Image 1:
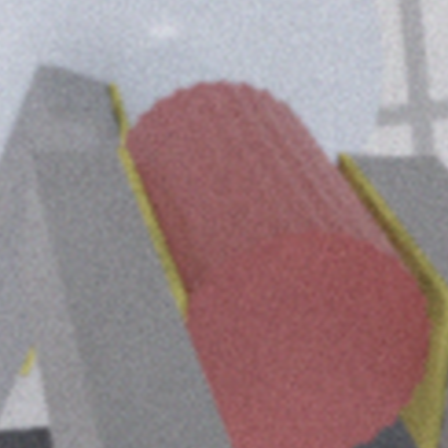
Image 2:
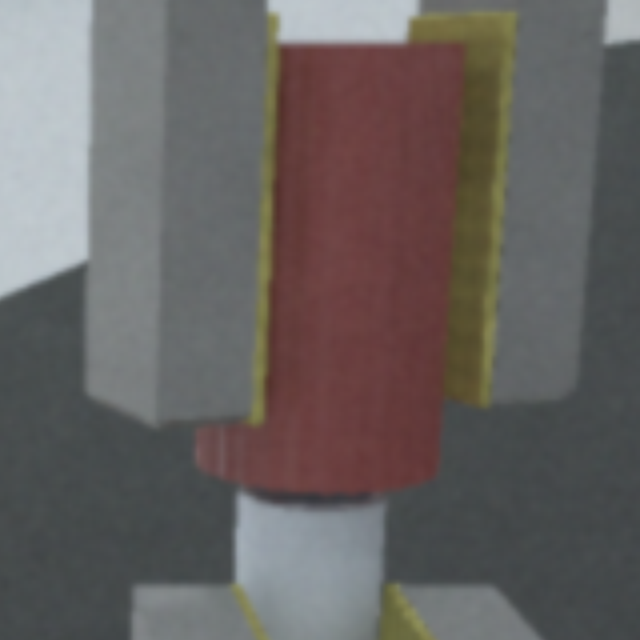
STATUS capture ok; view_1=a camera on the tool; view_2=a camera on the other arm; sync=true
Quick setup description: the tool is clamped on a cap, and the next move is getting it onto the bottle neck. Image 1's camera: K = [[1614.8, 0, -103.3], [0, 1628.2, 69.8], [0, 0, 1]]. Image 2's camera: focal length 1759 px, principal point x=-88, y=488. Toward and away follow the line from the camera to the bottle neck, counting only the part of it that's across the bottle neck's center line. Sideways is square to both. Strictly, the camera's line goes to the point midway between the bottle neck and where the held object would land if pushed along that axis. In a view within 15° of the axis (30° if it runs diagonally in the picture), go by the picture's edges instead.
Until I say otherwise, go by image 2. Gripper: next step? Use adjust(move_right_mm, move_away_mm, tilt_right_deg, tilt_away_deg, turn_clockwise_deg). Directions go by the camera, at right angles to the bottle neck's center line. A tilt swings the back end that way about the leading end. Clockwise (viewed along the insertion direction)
adjust(-0.2, -0.1, 0, 0, 0)
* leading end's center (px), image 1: x=214, y=176
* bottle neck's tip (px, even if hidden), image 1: x=208, y=167
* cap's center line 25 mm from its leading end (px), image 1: x=285, y=314
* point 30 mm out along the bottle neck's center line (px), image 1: x=293, y=333
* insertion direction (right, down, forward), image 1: [-0.01, -0.32, 0.95]
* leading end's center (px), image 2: x=315, y=464
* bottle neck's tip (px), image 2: x=311, y=491
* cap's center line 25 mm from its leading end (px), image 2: x=332, y=116
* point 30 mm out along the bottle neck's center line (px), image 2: x=331, y=71
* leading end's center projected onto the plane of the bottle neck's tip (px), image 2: x=314, y=490
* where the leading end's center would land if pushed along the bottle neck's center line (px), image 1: x=210, y=167
